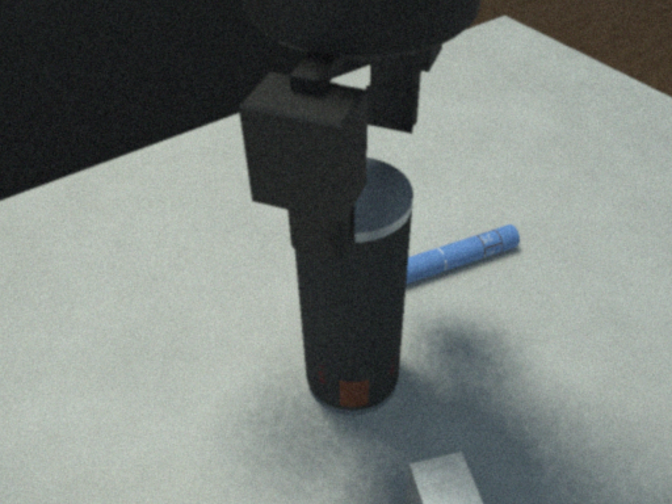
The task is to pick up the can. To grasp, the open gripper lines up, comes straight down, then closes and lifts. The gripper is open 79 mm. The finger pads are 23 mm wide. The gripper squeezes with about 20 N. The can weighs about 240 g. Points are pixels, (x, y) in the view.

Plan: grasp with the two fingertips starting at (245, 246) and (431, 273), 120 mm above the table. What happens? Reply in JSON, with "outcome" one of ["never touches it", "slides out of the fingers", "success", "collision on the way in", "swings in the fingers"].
{"outcome": "slides out of the fingers"}
